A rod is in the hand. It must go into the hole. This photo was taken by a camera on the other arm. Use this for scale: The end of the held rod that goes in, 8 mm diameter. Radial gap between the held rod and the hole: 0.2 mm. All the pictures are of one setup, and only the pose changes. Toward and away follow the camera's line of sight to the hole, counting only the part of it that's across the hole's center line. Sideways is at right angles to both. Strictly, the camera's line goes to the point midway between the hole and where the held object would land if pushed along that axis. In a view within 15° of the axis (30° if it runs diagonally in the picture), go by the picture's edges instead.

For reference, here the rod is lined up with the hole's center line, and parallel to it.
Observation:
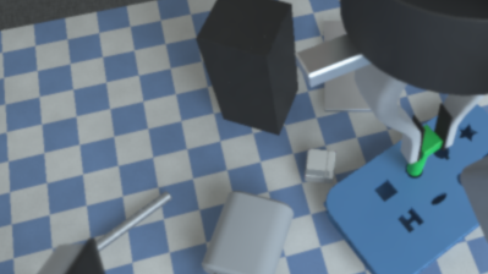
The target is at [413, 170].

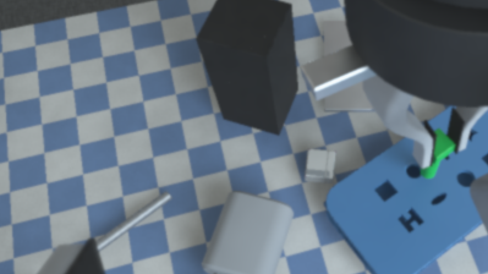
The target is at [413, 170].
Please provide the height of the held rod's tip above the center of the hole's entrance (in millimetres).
3.7

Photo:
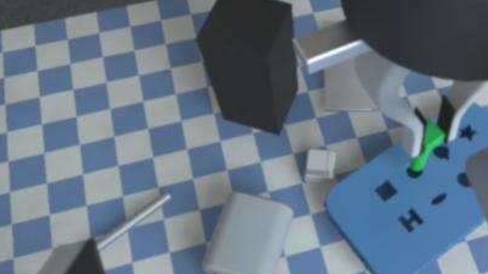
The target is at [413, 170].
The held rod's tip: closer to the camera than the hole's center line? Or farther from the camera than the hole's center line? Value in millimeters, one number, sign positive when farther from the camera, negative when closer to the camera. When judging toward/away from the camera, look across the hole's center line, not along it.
0.0
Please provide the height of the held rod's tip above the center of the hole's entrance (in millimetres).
7.9

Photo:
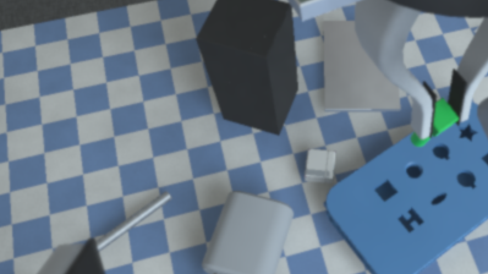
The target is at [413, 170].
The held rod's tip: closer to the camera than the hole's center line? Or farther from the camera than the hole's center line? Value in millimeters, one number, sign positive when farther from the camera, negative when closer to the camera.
3.2
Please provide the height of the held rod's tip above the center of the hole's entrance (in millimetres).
27.8

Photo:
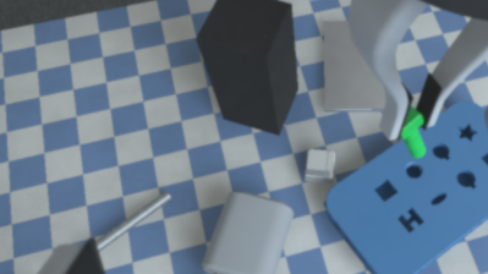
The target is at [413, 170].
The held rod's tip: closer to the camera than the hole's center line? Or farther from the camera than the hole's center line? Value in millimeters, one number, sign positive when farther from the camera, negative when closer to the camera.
-3.3
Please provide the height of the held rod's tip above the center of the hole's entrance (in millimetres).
28.2

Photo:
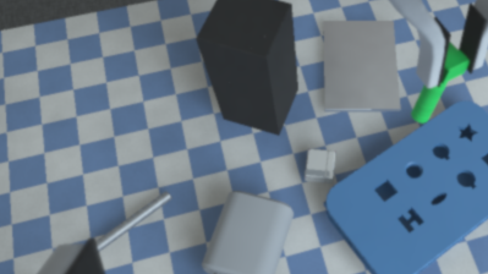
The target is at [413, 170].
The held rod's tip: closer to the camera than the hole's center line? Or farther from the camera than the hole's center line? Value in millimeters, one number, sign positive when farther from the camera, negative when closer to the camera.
-7.3
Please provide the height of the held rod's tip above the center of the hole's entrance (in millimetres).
66.3

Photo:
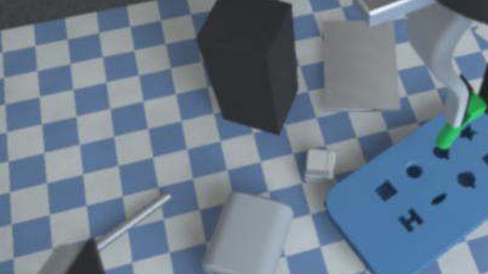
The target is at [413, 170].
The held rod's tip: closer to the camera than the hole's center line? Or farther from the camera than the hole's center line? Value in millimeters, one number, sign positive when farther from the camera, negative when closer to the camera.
10.8
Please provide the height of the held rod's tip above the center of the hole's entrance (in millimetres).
19.9

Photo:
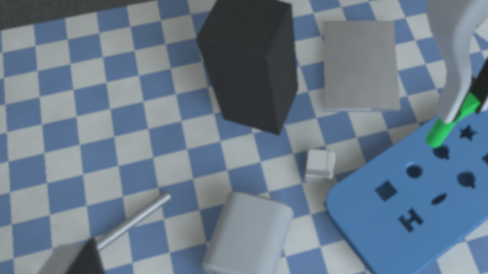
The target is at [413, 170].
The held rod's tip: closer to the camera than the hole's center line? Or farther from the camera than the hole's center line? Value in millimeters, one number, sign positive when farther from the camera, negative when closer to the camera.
3.9
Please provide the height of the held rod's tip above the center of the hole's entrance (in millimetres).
30.3
